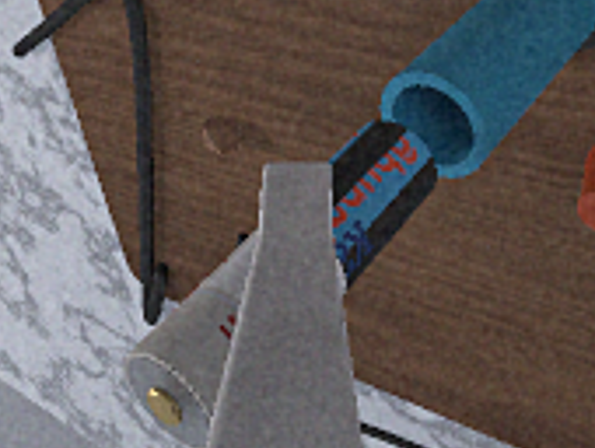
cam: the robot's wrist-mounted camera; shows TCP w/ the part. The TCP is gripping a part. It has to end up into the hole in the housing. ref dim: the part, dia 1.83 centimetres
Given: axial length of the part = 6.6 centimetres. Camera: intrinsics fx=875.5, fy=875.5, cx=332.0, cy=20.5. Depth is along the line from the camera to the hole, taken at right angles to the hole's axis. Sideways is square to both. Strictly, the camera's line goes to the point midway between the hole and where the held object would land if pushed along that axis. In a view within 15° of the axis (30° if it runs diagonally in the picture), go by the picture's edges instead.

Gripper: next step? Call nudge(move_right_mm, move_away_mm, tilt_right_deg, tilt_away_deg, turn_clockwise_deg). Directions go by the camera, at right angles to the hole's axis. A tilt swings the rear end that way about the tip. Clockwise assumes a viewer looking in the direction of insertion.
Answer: nudge(0.4, 0.3, -1, 0, 0)

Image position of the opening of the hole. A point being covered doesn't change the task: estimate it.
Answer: (432, 125)

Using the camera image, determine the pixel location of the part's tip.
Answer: (397, 158)

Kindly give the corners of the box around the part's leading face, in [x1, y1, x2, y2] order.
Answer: [358, 118, 437, 197]

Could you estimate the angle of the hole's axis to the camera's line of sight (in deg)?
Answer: 45°

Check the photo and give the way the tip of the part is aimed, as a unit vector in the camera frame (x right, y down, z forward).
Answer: [0.56, -0.44, 0.70]

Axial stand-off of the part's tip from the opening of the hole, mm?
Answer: 13.7 mm

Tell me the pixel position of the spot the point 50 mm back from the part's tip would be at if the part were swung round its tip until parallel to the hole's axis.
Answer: (231, 328)

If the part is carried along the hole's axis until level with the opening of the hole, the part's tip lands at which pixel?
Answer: (431, 123)
